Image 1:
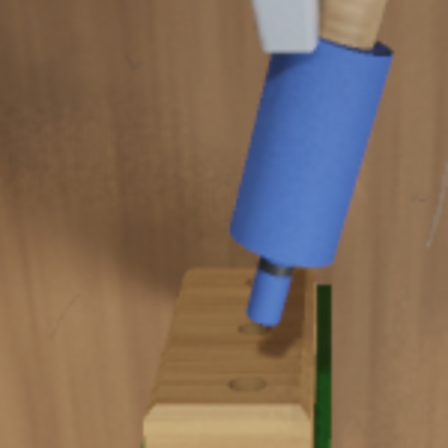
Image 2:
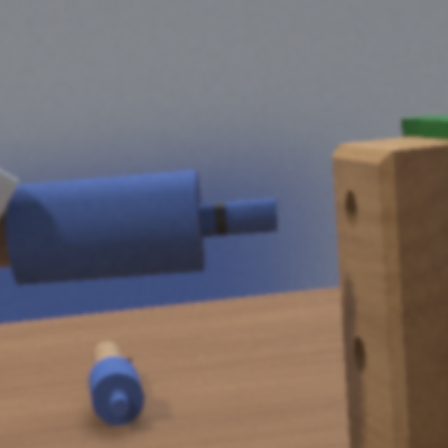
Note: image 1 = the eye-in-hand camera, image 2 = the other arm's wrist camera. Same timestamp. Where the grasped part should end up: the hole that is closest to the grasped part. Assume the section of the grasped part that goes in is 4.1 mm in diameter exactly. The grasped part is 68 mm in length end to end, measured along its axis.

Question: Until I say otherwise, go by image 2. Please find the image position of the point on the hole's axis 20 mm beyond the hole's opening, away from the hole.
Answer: (187, 226)
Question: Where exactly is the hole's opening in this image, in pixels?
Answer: (351, 209)
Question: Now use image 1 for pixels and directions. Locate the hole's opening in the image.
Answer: (247, 384)
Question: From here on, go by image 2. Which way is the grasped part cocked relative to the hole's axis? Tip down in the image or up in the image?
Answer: Down
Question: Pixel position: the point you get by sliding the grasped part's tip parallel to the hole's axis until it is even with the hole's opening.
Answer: (345, 207)
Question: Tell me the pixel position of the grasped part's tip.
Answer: (276, 214)
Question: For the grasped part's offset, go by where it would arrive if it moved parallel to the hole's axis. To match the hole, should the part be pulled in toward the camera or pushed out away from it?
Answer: Pulled in
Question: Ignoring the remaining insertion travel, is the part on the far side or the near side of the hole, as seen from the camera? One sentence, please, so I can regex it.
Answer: It is on the far side.
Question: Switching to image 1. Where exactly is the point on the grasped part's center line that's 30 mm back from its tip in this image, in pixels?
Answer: (332, 54)
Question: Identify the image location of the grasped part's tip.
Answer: (262, 317)
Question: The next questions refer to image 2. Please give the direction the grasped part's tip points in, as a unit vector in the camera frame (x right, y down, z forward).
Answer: [0.99, -0.06, -0.16]
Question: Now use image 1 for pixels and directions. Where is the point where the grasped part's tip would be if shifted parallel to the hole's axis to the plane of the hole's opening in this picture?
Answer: (264, 384)
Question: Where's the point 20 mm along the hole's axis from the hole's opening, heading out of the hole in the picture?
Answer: (240, 220)
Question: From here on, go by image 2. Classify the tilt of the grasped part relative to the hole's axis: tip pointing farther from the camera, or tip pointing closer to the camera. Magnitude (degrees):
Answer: Closer, 16°
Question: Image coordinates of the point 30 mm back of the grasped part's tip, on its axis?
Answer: (29, 234)
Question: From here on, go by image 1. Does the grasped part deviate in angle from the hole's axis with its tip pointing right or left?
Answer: Left
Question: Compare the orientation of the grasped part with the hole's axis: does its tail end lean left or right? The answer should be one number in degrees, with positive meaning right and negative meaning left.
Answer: 16
